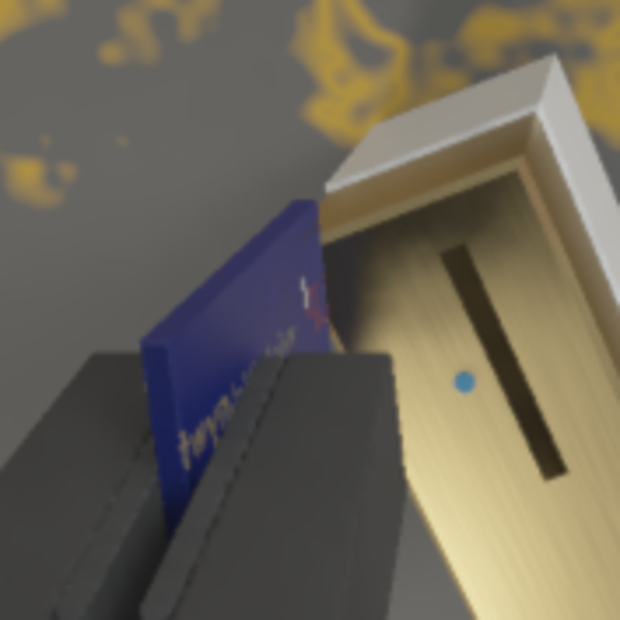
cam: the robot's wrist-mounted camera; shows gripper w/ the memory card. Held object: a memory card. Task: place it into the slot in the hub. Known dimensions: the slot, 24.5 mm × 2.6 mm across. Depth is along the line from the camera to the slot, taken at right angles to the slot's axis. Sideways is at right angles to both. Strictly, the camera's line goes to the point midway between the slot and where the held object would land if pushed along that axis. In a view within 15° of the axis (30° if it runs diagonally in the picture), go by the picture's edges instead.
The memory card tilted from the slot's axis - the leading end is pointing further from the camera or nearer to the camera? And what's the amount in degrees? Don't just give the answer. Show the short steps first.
If it were straight, the memory card would be seen about 25° from end-on
It's seen about 28° from end-on
Its back end leans 28 - 25 = 3° further from the camera, so its leading end points nearer to the camera
Answer: nearer, 3°

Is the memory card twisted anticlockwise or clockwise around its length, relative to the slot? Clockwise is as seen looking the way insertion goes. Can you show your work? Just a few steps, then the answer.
Across its leading end, its midline runs from x=306, y=328 to x=329, y=328
Matched to the slot, that would run from x=307, y=332 to x=328, y=325
So it's rolled about 21° clockwise
Answer: clockwise

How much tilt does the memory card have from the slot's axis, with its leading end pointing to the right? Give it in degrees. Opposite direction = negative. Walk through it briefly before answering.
Leading end at x=318, y=328
30 mm back along its center line: x=187, y=492
If it were straight, that would be at x=223, y=485
The difference has a component of 32.0 px to the left
At about 14.88 px/mm, that's 32.0 / 14.88 = 2.2 mm
Its back end leans asin(2.2 / 30) = 4° that way, so its leading end points to the right
Answer: +4
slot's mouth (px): x=505, y=366
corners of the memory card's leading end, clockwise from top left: x=294, y=199, x=318, y=199, x=340, y=449, x=318, y=449
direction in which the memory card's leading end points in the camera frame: [0.08, -0.34, 0.94]
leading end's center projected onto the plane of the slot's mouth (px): x=323, y=319
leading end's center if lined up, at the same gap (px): x=503, y=376
